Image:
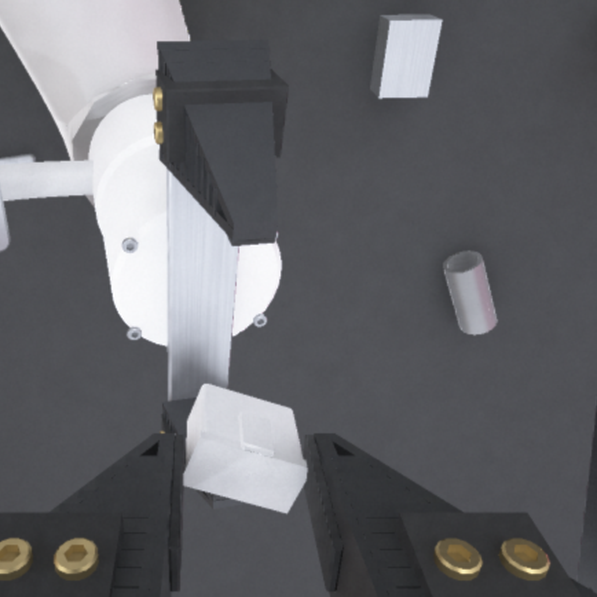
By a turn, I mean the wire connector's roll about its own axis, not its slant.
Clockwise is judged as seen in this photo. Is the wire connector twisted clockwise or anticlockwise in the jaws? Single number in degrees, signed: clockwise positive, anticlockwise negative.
19
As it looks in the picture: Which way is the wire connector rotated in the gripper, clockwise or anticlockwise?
Clockwise
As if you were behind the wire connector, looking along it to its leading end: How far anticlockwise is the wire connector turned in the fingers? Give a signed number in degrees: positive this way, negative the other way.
-19
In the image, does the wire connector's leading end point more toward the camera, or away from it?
Away
